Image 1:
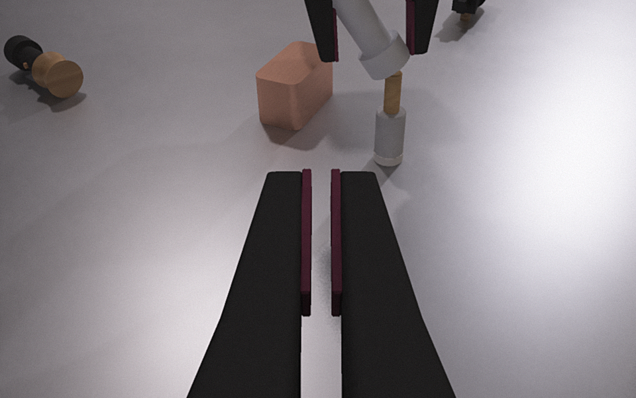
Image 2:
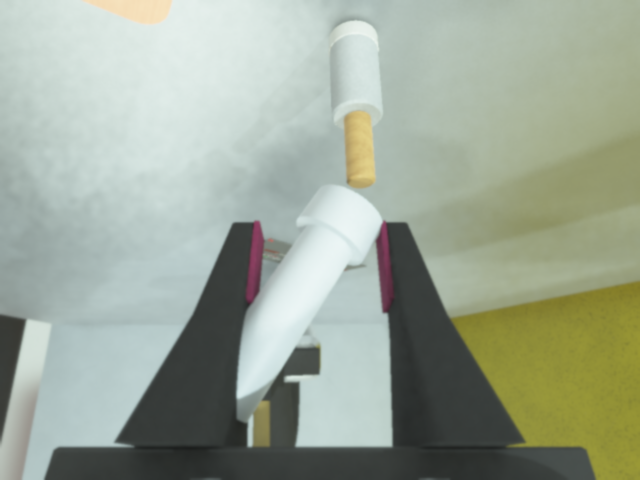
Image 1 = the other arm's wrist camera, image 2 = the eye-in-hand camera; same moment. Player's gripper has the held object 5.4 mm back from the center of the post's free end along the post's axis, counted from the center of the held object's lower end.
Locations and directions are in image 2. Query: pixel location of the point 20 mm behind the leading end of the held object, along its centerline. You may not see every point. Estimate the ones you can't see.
(307, 273)
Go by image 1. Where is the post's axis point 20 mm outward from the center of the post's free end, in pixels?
(397, 26)
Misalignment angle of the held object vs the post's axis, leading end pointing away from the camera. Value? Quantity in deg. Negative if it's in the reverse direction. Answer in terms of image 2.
11
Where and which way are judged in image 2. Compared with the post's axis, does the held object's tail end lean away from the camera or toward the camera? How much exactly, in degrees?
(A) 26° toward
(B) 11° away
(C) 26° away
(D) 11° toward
D
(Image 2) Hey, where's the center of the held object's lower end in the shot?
(350, 210)
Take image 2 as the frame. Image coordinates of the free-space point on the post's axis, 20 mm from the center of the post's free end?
(365, 261)
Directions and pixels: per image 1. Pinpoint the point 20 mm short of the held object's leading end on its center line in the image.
(364, 26)
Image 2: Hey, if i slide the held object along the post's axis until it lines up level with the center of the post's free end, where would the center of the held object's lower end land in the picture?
(349, 190)
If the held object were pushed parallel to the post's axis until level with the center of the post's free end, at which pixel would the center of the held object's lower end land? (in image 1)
(389, 77)
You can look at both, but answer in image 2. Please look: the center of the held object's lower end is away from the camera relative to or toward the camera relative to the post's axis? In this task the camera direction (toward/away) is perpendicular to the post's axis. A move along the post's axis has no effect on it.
Away
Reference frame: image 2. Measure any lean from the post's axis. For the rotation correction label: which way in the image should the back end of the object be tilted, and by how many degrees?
Right, 32°
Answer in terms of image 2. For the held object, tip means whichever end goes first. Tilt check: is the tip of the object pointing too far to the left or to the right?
right
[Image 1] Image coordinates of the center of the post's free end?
(393, 72)
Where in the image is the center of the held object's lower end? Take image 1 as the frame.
(390, 65)
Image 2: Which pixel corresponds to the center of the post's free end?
(361, 183)
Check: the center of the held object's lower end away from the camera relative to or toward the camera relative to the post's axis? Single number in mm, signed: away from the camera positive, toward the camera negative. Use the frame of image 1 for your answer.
-5
